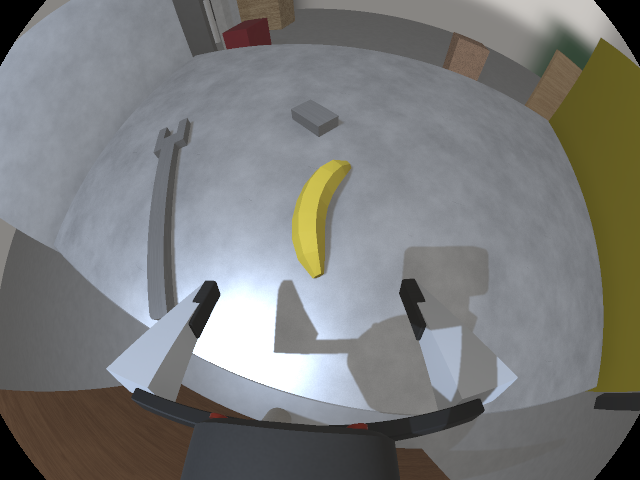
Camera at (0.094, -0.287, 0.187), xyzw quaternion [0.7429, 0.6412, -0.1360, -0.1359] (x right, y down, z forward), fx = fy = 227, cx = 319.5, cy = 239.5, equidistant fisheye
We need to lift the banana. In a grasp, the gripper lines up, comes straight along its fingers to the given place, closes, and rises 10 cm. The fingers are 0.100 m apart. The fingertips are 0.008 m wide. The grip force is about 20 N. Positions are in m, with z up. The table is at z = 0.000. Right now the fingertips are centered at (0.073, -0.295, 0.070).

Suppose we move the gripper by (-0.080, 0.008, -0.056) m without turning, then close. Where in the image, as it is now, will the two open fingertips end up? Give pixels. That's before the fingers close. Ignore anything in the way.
(255, 210) and (366, 207)

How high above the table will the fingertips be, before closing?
0.014 m

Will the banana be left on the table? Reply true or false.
false

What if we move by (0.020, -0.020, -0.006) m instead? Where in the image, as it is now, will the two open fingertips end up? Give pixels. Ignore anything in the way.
(195, 325) and (368, 331)

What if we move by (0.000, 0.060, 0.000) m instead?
(325, 275) and (483, 266)

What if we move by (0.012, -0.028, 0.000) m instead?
(179, 311) and (353, 319)

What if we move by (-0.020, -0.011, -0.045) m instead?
(230, 274) and (361, 273)

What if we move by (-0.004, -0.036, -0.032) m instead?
(195, 294) and (331, 298)

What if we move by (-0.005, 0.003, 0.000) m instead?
(223, 279) and (403, 277)

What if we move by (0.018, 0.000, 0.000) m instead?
(220, 319) and (406, 319)
